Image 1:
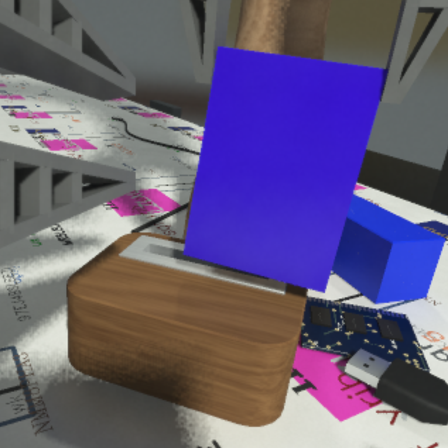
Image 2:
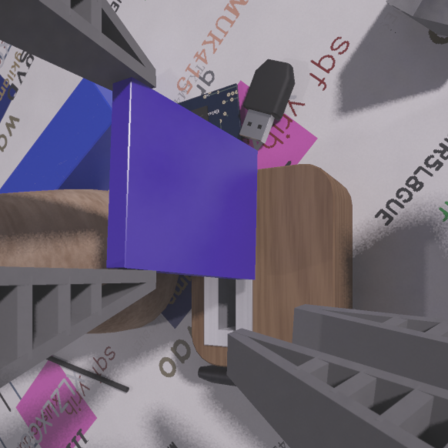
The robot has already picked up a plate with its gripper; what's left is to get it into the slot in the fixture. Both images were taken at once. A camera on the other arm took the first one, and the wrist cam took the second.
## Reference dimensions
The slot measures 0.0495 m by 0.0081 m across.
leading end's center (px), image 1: (252, 269)
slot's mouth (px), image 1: (205, 260)
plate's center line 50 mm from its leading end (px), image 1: (285, 120)
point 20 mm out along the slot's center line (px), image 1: (211, 211)
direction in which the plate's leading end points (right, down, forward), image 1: [-0.15, 0.94, 0.32]
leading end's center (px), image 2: (248, 215)
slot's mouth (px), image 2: (226, 268)
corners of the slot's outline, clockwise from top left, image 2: (218, 207), (236, 206), (236, 330), (218, 329)
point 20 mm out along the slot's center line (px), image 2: (202, 267)
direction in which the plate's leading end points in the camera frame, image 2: [0.57, 0.05, 0.82]
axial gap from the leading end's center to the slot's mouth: 0.7 cm
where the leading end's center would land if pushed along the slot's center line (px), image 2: (255, 217)
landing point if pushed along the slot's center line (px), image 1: (249, 286)
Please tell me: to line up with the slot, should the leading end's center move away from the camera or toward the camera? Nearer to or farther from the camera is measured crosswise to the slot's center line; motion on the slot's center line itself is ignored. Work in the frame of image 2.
away
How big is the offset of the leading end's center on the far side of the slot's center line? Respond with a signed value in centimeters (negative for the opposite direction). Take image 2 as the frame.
-0.9
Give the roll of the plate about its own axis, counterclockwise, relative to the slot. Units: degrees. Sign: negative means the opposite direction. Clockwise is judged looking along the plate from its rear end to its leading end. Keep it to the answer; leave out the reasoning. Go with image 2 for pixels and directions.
0
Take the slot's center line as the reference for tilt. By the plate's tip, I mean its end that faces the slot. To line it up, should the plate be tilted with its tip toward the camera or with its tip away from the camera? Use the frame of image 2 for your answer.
Tilt it 5° with its tip away from the camera.
